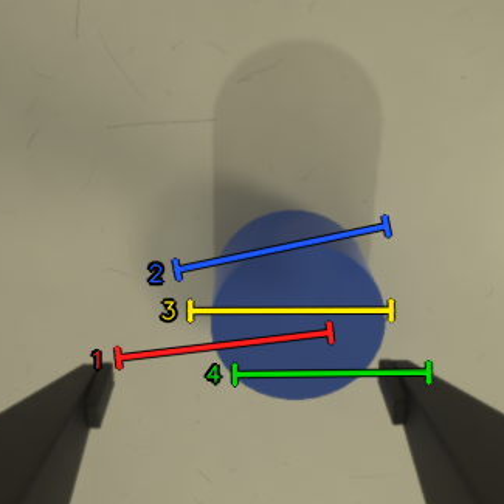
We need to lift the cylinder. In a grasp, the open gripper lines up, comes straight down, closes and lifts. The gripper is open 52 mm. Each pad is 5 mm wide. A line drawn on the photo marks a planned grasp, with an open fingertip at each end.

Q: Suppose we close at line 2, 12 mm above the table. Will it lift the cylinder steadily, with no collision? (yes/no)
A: no
